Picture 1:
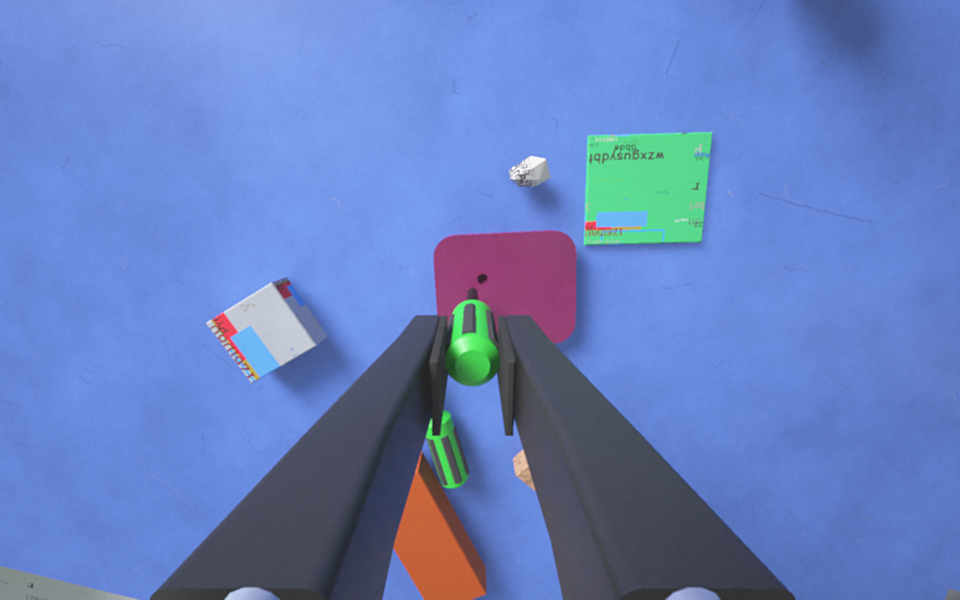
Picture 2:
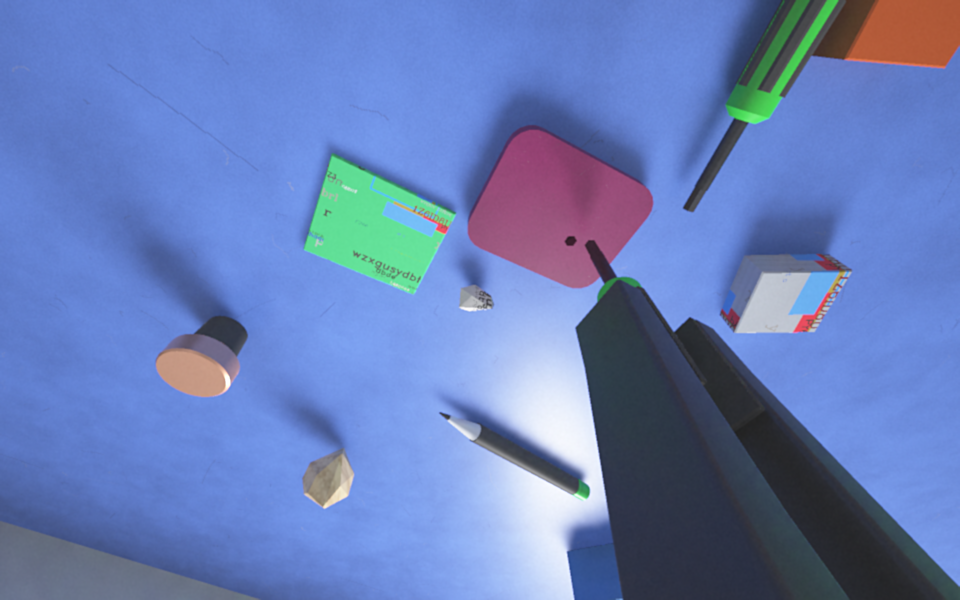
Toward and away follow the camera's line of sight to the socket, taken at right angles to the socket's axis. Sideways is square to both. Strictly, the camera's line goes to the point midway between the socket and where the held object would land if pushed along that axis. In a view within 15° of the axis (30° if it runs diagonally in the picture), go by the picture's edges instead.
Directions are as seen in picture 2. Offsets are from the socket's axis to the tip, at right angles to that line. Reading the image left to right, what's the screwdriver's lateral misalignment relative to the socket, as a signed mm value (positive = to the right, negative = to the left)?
+7.0 mm
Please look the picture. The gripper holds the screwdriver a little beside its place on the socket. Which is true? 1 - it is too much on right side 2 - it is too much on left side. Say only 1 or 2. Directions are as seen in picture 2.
1
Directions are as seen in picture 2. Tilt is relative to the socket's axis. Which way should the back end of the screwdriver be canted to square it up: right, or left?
It should be canted left.
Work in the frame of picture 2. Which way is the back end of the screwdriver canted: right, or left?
It's canted right.
